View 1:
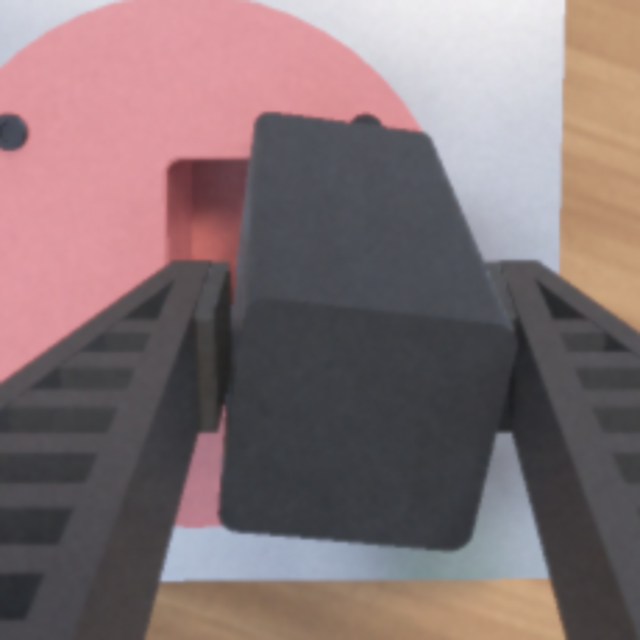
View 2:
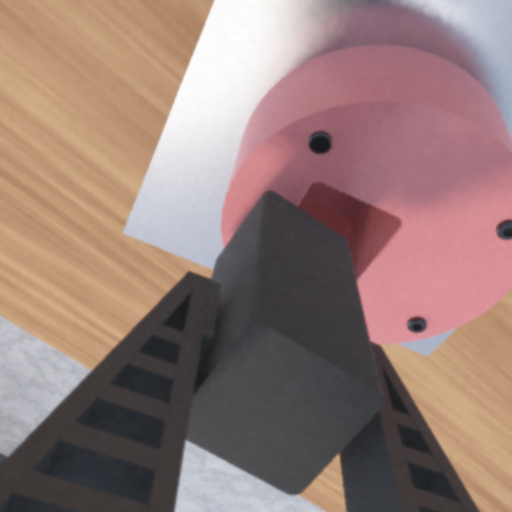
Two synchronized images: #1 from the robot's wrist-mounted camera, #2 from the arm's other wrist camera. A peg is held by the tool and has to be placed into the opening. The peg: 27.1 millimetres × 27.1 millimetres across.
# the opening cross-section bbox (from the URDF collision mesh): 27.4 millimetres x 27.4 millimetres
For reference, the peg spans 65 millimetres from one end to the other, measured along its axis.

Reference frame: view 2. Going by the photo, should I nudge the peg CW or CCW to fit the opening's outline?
Nudge it 8° CCW.
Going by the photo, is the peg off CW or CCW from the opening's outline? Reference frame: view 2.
It's off 8° CW.
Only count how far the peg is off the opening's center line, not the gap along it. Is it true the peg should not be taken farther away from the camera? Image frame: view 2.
Yes
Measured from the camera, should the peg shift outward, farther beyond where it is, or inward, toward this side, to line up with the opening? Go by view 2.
Inward
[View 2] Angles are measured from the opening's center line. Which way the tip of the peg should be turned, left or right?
It should be turned to the right.
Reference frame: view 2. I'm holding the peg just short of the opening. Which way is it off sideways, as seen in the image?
Left.
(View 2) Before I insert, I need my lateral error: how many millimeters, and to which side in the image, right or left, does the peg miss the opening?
14 mm, left
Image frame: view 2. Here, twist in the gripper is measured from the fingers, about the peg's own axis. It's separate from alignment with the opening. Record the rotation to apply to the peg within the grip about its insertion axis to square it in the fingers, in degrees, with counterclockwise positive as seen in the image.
+9°
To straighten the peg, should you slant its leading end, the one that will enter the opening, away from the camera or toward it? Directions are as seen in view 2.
toward
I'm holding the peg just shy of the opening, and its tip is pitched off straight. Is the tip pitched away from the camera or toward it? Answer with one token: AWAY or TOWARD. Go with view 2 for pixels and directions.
AWAY
